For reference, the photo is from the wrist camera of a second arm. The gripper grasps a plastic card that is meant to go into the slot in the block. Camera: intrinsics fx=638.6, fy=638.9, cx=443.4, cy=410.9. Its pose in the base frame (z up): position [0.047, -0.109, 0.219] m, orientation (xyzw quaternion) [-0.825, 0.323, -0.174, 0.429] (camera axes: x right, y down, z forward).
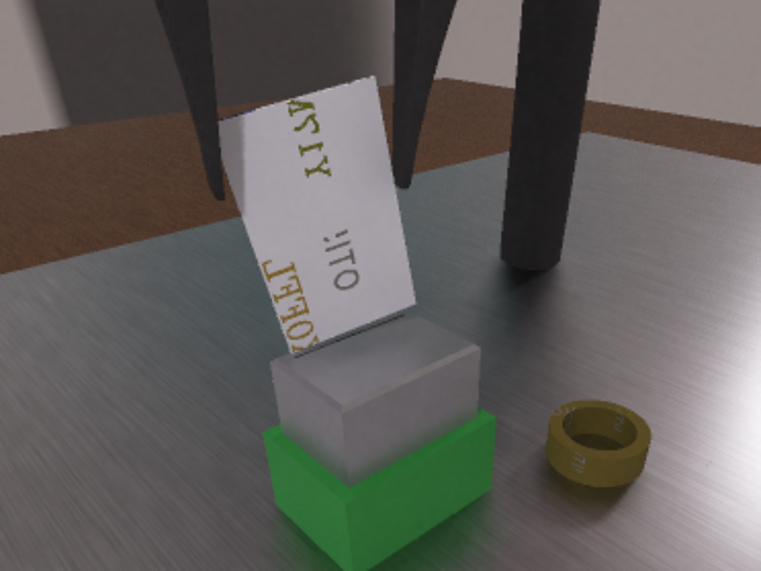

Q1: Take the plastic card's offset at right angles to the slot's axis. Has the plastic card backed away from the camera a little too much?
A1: No
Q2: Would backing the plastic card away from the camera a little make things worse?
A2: No
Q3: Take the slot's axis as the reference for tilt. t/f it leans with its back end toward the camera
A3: true
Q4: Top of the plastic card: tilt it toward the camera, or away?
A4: Away
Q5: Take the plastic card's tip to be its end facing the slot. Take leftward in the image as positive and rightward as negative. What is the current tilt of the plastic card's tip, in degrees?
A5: -9°
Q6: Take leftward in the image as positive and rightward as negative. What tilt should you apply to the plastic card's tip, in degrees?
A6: 9°
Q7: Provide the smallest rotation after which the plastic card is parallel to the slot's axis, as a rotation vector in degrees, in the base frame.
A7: [-1, 11, 0]
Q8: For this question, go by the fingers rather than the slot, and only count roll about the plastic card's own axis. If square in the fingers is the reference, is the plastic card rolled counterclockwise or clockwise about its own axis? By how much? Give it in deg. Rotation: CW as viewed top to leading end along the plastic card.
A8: 0 deg
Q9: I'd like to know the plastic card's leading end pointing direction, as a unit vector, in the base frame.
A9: [0.19, 0.02, -0.98]
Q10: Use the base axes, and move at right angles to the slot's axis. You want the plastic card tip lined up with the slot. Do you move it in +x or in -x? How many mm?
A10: +x, 1.6 mm
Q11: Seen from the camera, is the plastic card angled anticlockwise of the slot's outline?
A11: No
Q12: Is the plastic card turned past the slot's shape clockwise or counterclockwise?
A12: clockwise
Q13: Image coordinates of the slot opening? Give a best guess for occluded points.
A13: (353,334)
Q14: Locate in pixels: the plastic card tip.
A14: (355,327)
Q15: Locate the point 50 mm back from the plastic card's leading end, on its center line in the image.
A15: (323,209)
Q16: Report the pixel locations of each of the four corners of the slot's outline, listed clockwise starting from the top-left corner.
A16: (296,355), (401,314), (403,315), (298,357)
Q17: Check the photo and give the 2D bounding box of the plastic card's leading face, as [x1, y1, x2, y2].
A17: [294, 304, 413, 352]
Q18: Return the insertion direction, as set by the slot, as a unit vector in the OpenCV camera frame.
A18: [-0.01, 0.82, 0.57]
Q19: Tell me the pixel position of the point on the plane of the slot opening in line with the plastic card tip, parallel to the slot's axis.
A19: (356,339)
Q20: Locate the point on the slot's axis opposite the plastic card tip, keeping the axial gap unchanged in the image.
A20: (352,322)
